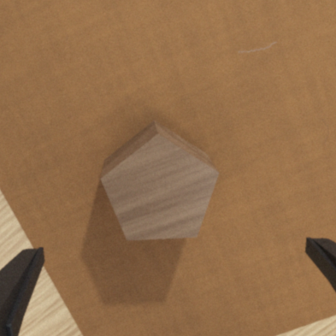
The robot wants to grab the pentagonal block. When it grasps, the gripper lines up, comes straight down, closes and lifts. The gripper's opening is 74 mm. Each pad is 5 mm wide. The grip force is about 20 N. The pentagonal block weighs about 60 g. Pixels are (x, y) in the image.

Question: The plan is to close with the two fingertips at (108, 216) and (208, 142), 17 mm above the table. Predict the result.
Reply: It's held firmly, and lifts cleanly.
